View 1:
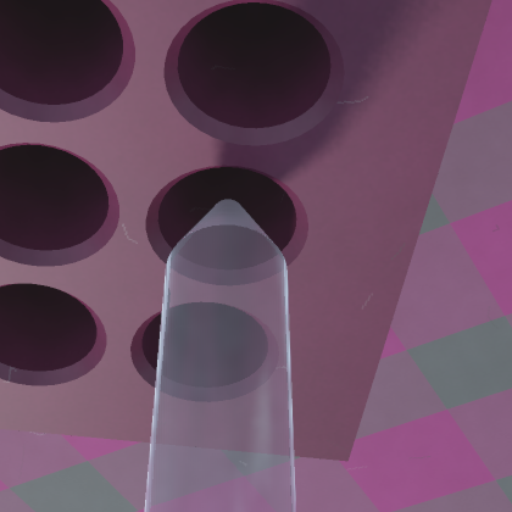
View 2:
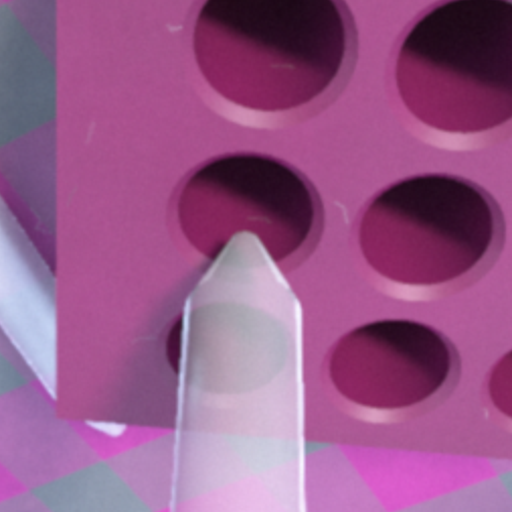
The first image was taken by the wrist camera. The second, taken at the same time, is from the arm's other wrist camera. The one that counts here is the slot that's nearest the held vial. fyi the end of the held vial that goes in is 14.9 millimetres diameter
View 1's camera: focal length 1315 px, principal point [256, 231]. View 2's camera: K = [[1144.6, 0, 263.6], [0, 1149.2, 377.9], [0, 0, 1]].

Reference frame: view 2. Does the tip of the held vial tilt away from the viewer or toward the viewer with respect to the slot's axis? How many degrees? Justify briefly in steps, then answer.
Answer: If it were straight, the held vial would be seen about 36° from end-on
It's seen about 43° from end-on
Its tail end leans 43 - 36 = 7° away from the viewer, so its tip points toward the viewer
So: Toward, 7°
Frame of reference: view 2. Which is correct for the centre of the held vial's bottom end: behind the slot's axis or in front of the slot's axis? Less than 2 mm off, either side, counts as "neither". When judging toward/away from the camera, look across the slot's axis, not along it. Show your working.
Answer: View 2: tip at [244, 242], slot at [245, 220]
View 1: tip at [228, 211], slot at [227, 228]
Let g be the gap along the axis, d the offset away from view 2's camera, and s the offset to the right in view 2
s ≈ 0.0 mm
In view 2 it looks 2.9 mm out along the axis: 0.58 g + 0.82 d = 2.9
In view 1 it looks -2.2 mm out along the axis: 0.68 g - 0.74 d - 0.01 s = -2.2
Solving: g = 0.3 mm, d = 3.3 mm
So: Behind
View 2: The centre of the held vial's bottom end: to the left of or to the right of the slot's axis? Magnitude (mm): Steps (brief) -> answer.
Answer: Tip at [244, 242], slot at [245, 220]
Gap along the axis ≈ 0.4 mm
Pushed straight in, it lands at [244, 240]
Its miss has a component of 0.1 px to the left
Scale that way ≈ 7.38 px/mm
Offset = 0.1 / 7.38 = 0.0 mm
So: 0.0 mm
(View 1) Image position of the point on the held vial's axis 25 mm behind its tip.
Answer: [224, 336]
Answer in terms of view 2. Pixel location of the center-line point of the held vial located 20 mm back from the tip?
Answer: [241, 352]
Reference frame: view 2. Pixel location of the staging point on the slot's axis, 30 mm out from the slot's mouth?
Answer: [241, 372]
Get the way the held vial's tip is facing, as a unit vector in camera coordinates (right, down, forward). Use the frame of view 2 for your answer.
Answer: [0.01, -0.76, 0.65]
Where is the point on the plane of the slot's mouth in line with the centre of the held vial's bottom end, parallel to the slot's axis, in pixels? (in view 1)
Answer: [228, 209]
